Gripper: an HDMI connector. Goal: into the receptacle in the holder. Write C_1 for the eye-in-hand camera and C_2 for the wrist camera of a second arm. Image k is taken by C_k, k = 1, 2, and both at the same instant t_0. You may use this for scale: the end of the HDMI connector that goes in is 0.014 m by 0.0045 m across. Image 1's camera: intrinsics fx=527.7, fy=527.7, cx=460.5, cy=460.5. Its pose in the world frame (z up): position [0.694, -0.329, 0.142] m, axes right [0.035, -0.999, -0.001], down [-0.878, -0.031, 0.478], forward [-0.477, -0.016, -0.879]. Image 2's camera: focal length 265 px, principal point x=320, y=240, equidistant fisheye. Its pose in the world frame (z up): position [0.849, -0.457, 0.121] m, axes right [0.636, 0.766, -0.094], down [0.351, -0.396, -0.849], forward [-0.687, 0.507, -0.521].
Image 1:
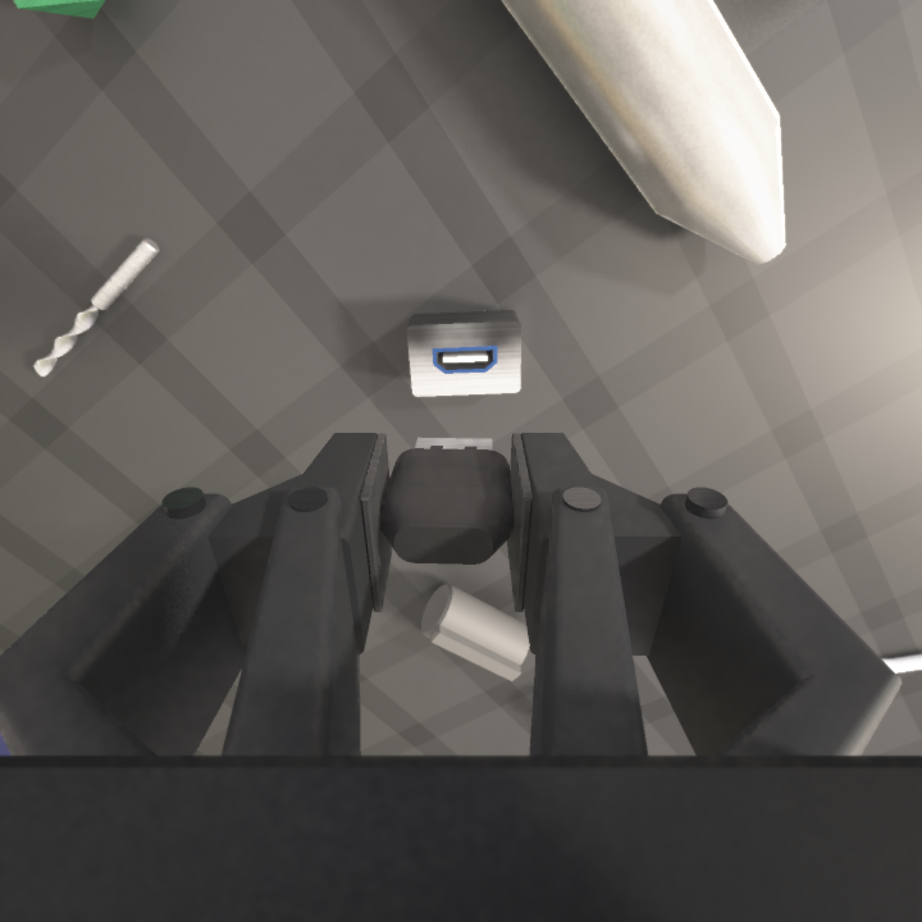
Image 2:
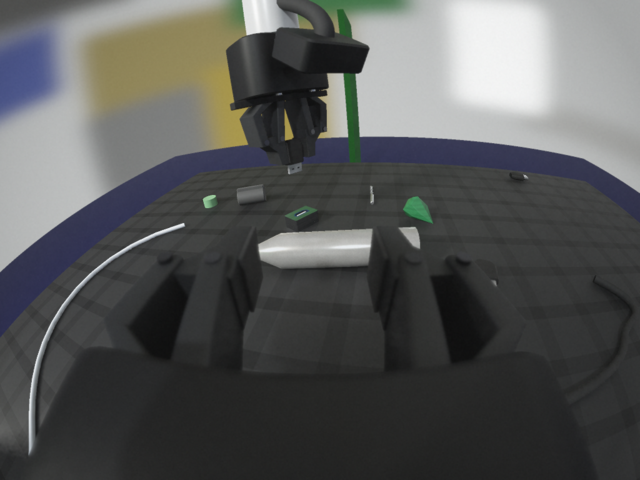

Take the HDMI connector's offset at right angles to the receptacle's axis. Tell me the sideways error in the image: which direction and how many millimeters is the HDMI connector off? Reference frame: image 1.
Left, 2 mm
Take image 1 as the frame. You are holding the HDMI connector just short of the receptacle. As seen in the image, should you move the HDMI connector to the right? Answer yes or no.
Yes
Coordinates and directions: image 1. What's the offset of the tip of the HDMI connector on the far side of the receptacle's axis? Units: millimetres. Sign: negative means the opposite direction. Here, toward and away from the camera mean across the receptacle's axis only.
+5
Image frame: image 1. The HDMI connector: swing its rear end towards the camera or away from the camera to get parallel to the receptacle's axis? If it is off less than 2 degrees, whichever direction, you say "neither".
neither
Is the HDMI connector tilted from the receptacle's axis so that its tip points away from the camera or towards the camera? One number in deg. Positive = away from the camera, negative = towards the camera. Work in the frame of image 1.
+1.4
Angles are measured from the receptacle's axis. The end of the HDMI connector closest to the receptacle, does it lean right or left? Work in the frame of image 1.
It leans right.
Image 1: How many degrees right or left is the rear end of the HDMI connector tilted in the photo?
2.3° left.
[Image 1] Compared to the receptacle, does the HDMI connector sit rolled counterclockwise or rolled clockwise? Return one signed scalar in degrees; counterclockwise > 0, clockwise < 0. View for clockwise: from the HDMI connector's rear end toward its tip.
-2.4
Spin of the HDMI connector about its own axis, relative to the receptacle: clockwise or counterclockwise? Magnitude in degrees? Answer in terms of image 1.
Clockwise, 2.4 degrees
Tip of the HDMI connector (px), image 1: x=455, y=448
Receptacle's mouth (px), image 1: x=465, y=360
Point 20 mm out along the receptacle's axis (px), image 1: x=465, y=388
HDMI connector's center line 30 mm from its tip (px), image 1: x=443, y=541
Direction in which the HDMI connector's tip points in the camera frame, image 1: [0.04, -0.46, 0.89]
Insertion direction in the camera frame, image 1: [0.00, -0.48, 0.88]
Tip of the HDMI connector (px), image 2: x=294, y=172
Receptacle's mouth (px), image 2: x=301, y=212
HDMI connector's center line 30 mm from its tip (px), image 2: x=292, y=140
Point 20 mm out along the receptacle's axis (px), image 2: x=298, y=193
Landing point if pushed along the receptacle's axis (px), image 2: x=300, y=210
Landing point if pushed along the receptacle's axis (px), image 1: x=456, y=377
